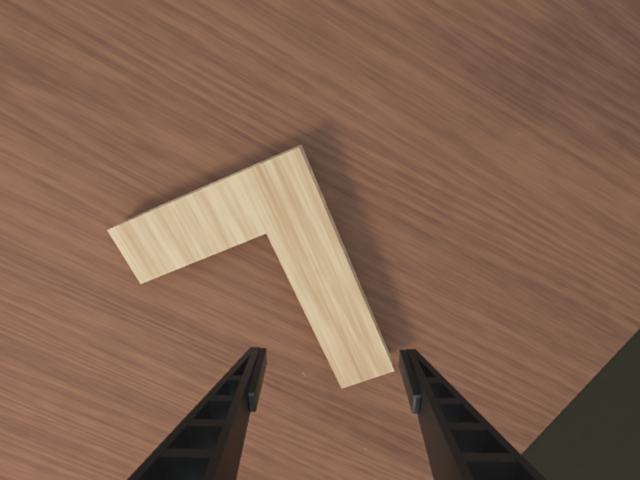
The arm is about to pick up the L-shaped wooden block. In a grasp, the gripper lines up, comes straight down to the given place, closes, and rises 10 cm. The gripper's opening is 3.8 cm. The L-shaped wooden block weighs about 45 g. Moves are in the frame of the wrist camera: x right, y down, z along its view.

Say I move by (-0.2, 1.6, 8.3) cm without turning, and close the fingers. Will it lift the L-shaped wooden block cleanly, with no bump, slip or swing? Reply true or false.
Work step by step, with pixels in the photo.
Open fingertips: (284, 337) and (360, 338)
Their height above the table: 0.8 cm
Way in: a finger hits the L-shaped wooden block at (361, 349).
Answer: false
